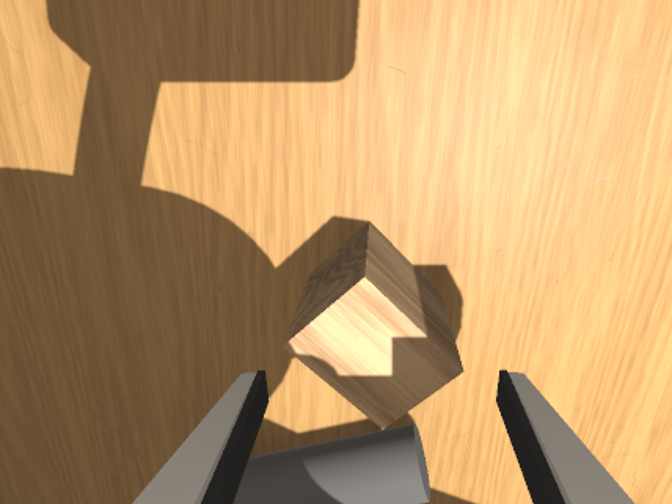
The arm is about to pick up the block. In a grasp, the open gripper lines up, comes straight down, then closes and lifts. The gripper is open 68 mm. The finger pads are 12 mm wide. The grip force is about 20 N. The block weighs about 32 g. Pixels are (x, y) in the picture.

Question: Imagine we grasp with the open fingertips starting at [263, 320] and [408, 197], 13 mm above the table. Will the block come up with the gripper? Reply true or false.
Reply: true
